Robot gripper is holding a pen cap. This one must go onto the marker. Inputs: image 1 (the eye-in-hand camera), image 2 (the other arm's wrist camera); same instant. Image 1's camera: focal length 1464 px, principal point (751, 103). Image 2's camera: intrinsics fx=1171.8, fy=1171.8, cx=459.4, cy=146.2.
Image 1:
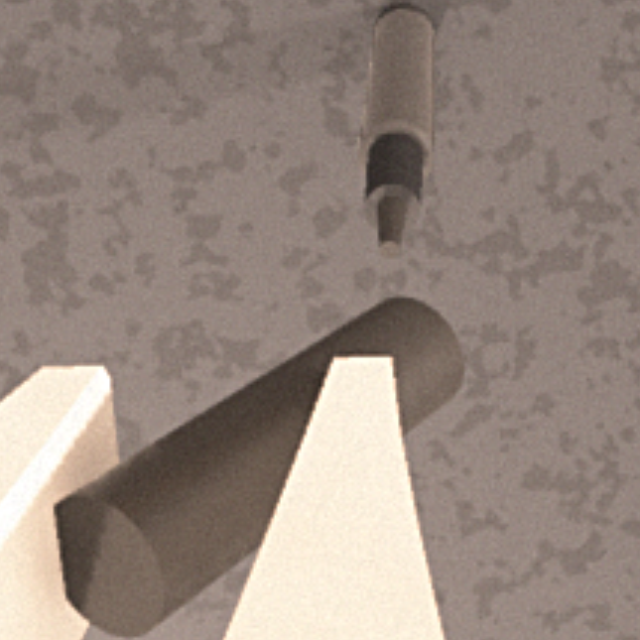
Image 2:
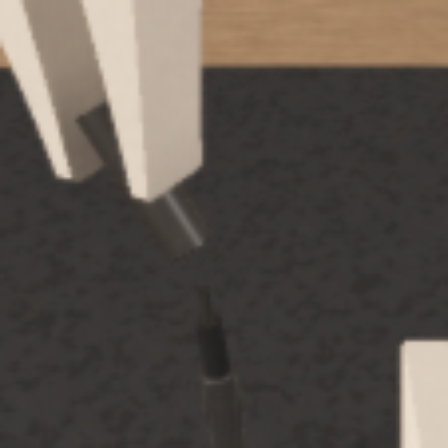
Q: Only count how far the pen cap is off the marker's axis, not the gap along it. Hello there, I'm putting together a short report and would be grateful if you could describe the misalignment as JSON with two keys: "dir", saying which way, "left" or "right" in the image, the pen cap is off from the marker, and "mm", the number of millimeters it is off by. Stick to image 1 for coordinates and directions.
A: {"dir": "right", "mm": 2.6}
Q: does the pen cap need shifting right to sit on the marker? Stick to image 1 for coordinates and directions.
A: no
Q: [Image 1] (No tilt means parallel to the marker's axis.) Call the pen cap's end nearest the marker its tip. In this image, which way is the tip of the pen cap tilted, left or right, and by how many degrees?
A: Right, 35 degrees
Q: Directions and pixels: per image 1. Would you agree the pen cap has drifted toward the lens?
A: No
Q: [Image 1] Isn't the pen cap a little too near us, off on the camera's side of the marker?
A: No
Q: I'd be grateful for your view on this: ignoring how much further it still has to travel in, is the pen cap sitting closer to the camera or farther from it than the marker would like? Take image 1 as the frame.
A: farther
